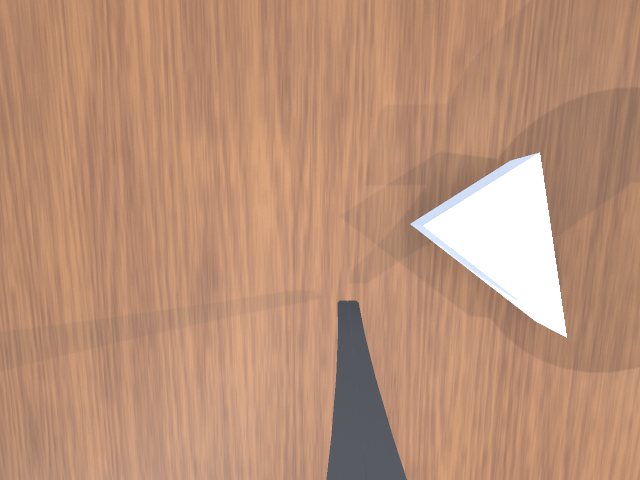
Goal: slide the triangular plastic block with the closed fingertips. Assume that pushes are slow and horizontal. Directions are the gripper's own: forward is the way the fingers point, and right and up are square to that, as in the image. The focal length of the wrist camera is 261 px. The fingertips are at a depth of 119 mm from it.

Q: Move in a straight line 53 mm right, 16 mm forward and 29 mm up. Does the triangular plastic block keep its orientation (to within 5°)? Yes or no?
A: No

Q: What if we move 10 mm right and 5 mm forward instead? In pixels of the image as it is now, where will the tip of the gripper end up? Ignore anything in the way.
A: (367, 295)

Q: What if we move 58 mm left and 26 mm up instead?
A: (207, 259)

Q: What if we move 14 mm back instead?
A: (350, 328)

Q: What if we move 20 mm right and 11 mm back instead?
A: (397, 323)
